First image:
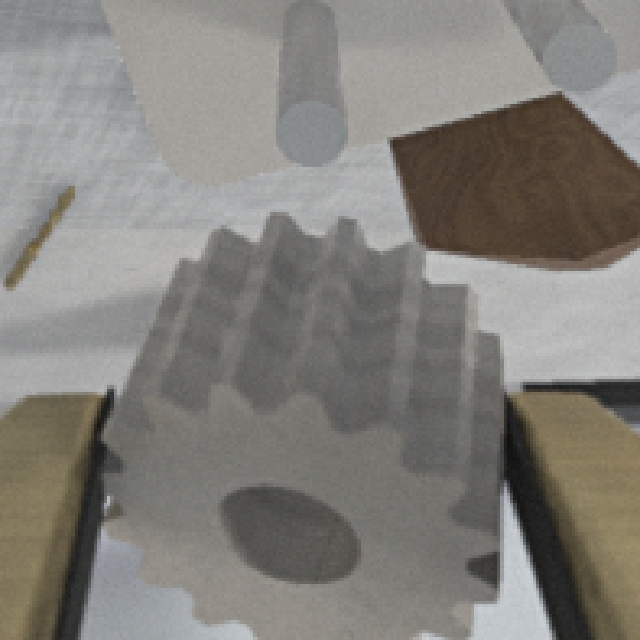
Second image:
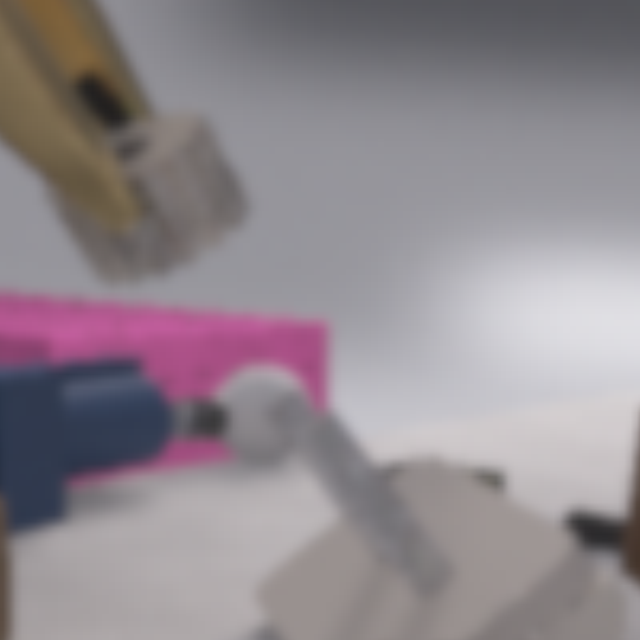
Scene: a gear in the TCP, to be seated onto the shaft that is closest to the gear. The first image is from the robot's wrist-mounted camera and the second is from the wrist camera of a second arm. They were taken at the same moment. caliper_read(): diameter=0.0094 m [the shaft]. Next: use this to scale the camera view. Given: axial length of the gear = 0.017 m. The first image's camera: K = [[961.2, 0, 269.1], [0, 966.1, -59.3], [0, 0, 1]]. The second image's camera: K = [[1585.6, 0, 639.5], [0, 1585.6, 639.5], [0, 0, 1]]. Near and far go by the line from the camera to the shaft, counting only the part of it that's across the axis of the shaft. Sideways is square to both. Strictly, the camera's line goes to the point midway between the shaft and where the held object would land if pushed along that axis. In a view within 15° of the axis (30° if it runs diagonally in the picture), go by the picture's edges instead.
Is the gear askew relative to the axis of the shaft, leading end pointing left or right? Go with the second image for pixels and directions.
left

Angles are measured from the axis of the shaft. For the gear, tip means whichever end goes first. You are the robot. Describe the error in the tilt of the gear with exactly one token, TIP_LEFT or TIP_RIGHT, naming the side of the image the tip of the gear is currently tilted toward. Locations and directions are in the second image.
TIP_LEFT

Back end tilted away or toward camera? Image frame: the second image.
toward

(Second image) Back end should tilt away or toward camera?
away

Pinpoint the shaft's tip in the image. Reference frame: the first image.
(311, 134)

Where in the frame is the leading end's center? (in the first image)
(327, 349)

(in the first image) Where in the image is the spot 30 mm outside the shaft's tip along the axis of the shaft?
(315, 272)

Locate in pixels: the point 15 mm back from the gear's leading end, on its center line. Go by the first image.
(292, 508)

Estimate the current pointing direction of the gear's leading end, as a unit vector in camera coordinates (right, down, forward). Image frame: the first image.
[0.23, -0.43, 0.87]

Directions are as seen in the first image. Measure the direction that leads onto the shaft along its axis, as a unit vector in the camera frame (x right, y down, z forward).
[0.03, -0.27, 0.96]

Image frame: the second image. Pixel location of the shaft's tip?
(313, 423)

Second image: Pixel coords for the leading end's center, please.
(174, 239)

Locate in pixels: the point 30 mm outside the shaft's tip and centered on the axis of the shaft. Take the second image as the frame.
(213, 293)

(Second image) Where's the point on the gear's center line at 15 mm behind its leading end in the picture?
(131, 164)

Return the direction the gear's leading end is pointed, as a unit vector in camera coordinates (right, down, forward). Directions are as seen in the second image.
[0.32, 0.72, 0.62]

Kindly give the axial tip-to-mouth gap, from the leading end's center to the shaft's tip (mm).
41.3 mm

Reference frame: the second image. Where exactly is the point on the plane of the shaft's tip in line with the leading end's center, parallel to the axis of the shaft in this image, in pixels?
(314, 421)

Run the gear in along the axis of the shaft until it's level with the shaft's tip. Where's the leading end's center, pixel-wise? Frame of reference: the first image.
(319, 135)
